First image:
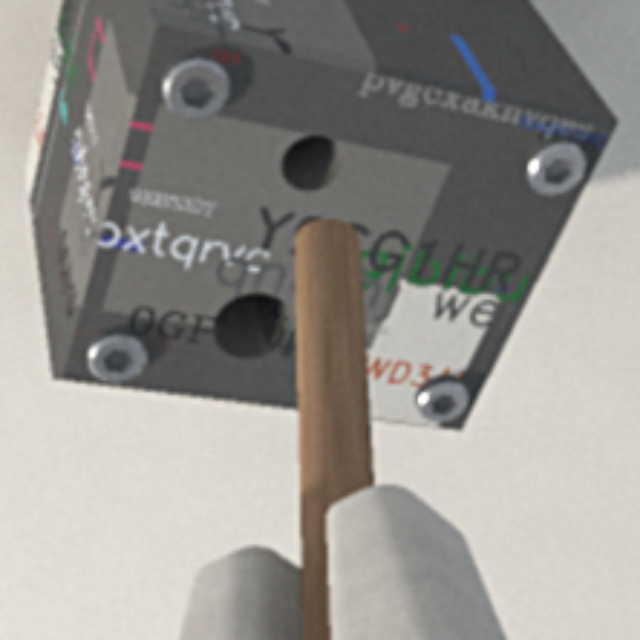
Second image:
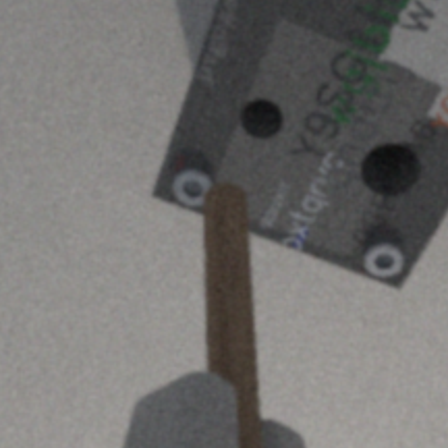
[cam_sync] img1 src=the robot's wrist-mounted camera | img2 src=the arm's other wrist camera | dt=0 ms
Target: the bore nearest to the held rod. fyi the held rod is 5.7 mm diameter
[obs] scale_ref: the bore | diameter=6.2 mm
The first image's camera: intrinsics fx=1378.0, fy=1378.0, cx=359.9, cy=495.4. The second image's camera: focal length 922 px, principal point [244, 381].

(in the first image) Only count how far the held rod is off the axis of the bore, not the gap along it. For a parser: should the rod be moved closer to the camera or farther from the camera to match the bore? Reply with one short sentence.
It should be moved farther from the camera.

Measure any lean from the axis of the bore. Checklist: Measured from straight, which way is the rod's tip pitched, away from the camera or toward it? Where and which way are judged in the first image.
The tip is pitched 5° toward the camera.

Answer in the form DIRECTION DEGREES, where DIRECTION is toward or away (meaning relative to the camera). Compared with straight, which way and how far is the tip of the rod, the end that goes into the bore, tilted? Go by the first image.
toward 5

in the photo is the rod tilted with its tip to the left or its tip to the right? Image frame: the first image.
right

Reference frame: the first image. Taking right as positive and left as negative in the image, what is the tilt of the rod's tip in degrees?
13°

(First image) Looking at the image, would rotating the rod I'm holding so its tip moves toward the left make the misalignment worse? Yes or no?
No

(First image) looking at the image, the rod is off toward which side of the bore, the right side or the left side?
the left side
